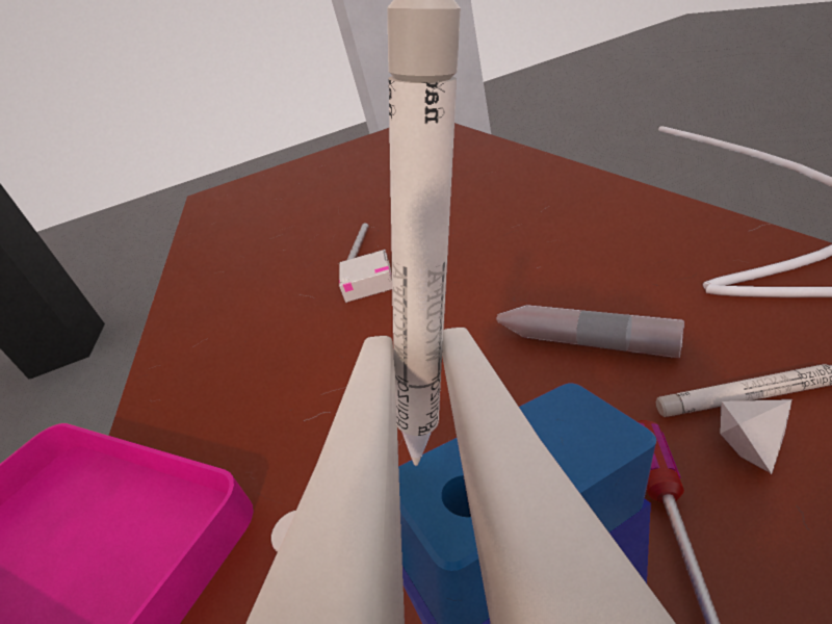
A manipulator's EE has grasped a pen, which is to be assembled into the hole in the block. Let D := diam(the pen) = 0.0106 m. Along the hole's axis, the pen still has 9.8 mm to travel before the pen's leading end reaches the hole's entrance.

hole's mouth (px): [466, 495]
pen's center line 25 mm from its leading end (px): [417, 393]
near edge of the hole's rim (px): [469, 517]
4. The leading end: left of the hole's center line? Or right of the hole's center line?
left
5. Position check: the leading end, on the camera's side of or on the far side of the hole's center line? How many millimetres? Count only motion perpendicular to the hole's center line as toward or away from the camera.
3 mm to the far side
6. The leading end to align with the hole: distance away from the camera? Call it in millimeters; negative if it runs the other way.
-3
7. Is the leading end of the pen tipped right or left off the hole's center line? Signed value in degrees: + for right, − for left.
-5
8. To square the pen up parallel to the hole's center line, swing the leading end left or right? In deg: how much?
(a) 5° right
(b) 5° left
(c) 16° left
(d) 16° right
a
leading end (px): [416, 463]
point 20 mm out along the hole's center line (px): [464, 438]
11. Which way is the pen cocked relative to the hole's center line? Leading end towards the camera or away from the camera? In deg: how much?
6° away
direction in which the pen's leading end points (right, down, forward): [-0.01, 0.84, 0.55]
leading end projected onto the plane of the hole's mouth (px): [418, 490]
